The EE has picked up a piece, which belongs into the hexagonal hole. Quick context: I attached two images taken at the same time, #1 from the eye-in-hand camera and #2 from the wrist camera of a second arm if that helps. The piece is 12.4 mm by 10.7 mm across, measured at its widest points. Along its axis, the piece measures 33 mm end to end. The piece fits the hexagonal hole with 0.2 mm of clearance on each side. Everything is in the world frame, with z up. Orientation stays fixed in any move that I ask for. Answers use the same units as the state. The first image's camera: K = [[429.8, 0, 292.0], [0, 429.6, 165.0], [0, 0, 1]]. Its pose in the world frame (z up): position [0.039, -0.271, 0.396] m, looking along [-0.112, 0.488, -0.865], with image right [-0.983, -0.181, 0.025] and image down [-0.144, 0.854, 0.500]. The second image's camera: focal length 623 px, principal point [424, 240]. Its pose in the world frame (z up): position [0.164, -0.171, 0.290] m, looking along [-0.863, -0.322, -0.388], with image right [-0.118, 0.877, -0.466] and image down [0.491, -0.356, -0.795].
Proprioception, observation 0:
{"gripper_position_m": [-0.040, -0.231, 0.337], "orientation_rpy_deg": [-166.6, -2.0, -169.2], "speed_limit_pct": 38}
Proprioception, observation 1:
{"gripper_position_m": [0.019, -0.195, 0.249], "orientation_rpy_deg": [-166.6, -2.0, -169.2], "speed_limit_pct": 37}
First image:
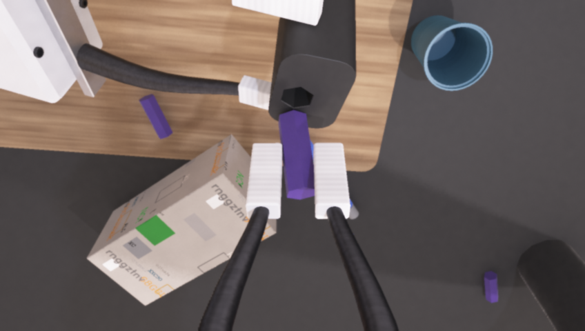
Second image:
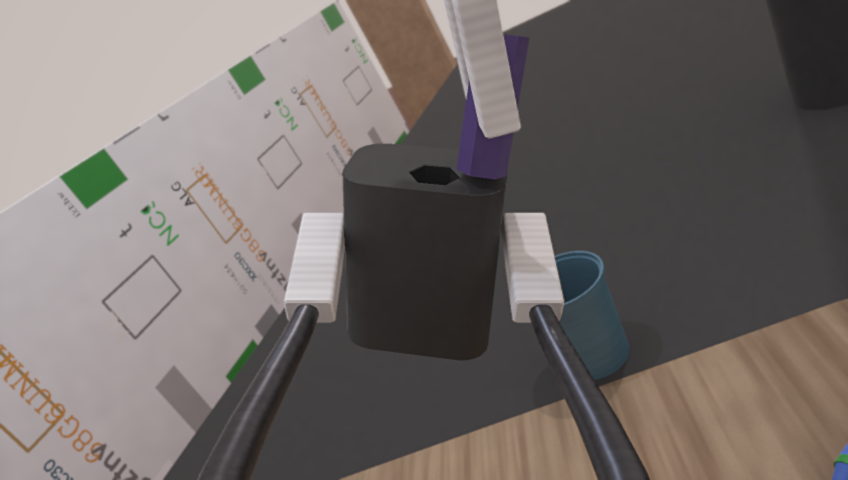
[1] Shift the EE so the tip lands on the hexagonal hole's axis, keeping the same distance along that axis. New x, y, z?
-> [0.019, -0.205, 0.255]
